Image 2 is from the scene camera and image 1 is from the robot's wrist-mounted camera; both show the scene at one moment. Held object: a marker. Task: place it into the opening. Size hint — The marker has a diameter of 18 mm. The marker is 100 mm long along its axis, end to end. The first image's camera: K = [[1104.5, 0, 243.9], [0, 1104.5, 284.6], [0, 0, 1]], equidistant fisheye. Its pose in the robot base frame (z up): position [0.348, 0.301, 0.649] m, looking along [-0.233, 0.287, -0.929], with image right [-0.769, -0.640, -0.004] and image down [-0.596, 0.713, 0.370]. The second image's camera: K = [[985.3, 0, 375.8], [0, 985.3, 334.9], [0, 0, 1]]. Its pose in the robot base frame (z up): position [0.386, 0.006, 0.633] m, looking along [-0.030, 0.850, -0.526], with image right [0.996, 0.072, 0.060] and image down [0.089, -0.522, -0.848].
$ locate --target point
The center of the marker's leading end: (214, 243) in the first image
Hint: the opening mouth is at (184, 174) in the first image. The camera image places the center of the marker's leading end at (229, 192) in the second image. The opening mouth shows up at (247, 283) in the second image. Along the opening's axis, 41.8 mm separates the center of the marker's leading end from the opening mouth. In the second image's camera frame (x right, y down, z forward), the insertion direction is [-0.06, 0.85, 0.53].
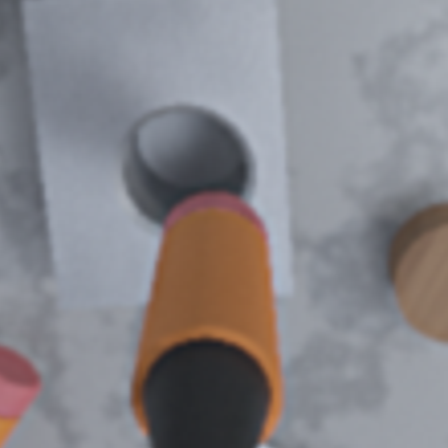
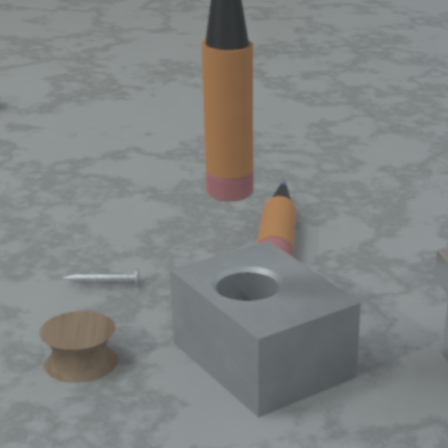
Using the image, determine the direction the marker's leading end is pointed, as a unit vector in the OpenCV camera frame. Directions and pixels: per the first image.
[-0.01, -0.35, 0.94]

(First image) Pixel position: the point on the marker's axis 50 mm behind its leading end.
(207, 370)

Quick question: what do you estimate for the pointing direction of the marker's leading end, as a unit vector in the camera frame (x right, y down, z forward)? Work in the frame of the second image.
[-0.06, 0.83, 0.55]

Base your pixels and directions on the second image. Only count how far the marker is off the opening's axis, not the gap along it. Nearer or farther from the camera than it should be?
nearer

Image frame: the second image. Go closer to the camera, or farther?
Farther.

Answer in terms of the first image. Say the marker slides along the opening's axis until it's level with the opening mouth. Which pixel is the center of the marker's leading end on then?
(221, 174)

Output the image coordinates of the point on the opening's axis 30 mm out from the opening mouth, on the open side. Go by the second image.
(246, 216)

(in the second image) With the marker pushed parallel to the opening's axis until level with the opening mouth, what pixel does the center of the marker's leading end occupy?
(231, 287)

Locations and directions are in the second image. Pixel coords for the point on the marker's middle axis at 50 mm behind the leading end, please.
(227, 64)

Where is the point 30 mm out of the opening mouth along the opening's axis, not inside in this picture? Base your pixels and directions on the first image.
(175, 222)

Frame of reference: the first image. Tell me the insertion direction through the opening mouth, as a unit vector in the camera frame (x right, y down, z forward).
[0.00, -0.37, 0.93]

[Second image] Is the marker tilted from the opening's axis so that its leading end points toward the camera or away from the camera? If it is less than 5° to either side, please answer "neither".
neither

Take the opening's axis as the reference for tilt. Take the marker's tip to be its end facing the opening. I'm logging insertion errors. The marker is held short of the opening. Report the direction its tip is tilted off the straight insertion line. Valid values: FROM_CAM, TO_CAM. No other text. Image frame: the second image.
FROM_CAM

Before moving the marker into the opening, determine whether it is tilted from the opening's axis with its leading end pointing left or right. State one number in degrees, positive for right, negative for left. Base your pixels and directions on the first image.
0

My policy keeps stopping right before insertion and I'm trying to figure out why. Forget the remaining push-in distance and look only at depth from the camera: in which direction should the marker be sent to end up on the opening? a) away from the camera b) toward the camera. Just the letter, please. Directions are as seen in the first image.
a

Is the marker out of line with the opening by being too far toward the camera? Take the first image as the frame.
Yes
